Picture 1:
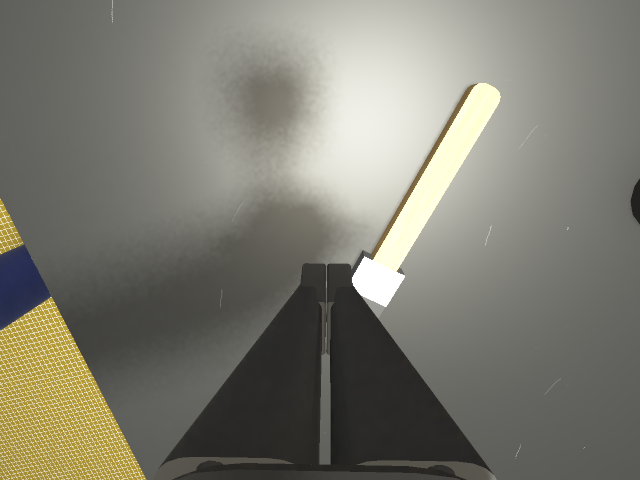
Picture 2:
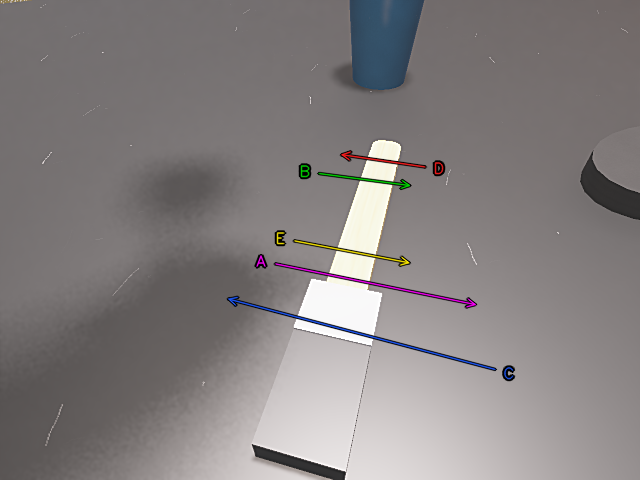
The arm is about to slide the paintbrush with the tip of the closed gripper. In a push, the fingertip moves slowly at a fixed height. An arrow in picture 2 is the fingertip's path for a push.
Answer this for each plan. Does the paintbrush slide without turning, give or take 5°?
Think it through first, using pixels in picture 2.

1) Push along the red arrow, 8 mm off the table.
Center of mass: [352, 272]
Path: [425, 166] to [342, 154]
Looking along the push, its line passes 94 mm right of the center of mass.
Pushing on the right turns it counterclockwise.
Answer: No.
